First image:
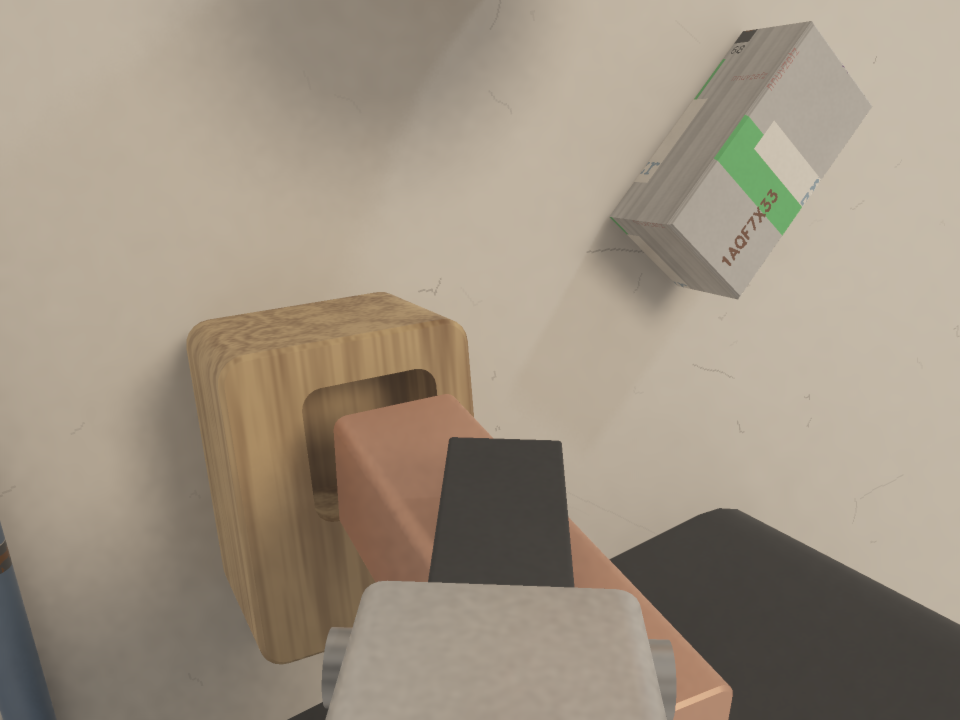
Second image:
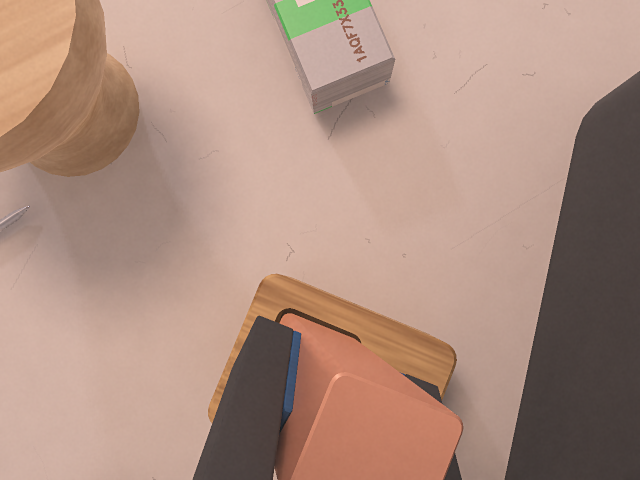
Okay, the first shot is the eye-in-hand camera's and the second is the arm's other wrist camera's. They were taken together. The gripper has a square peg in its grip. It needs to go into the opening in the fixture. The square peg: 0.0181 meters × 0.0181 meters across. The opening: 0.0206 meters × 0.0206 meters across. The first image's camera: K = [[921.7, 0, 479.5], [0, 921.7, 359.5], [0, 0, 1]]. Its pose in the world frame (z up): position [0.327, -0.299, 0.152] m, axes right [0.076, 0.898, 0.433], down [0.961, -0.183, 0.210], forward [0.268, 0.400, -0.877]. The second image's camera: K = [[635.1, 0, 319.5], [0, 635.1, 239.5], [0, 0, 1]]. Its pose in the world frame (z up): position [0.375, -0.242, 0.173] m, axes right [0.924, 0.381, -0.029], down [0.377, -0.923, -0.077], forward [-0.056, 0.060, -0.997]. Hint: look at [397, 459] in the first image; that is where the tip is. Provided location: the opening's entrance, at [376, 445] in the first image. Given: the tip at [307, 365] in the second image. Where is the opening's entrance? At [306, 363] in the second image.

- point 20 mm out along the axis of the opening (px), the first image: [428, 490]
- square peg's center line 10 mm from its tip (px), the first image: [424, 496]
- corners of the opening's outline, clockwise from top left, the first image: [299, 392], [434, 365], [446, 492], [317, 526]
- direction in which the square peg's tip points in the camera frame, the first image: [-0.44, -0.40, 0.81]
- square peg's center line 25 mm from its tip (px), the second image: [326, 393]
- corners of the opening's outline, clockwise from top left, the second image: [281, 303], [366, 338], [331, 425], [246, 388]
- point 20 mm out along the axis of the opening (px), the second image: [301, 376]
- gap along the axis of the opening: 7 mm
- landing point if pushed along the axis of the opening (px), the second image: [308, 361]
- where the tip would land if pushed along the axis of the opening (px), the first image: [381, 445]
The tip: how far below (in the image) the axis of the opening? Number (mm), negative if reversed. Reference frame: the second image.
-1
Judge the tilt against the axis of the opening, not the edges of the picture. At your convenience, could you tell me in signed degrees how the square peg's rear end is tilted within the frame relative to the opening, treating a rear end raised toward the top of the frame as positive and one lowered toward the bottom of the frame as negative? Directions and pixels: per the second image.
-4.6°
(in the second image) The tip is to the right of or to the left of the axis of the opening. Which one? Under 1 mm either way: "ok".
ok
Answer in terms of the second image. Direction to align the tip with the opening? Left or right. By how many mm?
0 mm
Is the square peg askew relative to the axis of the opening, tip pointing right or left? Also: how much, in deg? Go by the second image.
10.8° left
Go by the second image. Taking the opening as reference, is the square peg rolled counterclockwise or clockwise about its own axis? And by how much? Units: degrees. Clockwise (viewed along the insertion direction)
0.0°
